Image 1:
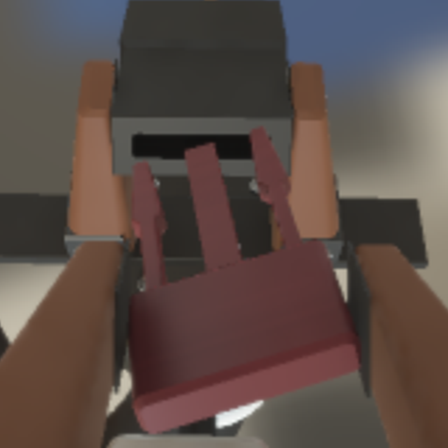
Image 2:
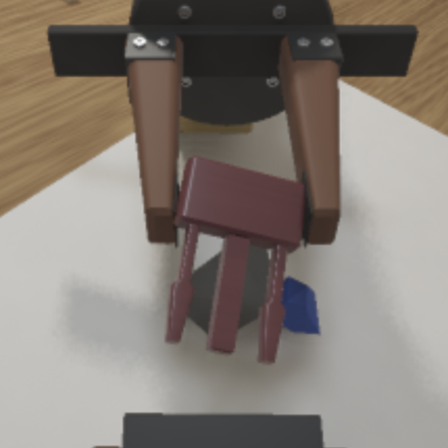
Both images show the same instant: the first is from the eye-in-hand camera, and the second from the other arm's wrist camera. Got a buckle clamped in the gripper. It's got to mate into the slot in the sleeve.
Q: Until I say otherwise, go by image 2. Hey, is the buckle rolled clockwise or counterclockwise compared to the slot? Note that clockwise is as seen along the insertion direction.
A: Counterclockwise
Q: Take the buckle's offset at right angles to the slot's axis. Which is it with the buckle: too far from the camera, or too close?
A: Too far from the camera, 9.6 mm.
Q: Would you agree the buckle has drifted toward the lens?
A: No
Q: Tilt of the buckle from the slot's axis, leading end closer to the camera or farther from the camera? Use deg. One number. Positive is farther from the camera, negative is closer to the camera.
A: 6
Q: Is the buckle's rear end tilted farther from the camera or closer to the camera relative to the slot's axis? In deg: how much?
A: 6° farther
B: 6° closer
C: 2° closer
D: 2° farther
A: B
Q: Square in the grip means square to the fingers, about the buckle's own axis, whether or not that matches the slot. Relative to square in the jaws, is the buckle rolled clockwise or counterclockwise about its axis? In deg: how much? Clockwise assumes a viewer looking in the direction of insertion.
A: Counterclockwise, 13°
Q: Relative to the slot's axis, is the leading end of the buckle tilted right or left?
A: Left
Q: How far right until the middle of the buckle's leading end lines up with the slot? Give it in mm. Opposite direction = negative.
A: 0.1
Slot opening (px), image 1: [201, 146]
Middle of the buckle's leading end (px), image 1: [201, 154]
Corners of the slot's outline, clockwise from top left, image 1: [131, 133], [272, 135], [271, 160], [131, 158]
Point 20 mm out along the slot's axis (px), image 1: [200, 207]
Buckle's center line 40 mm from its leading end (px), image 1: [240, 337]
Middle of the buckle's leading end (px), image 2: [219, 352]
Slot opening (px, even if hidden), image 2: [220, 419]
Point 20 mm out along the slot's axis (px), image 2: [219, 327]
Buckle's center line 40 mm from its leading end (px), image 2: [242, 201]
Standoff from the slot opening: 16.7 mm
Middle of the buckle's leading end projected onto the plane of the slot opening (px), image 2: [220, 426]
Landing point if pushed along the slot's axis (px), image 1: [202, 107]
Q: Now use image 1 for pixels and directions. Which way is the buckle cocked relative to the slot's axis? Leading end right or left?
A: Left
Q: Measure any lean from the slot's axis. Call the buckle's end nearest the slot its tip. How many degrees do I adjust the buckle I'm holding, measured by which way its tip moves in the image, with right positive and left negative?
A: 9°
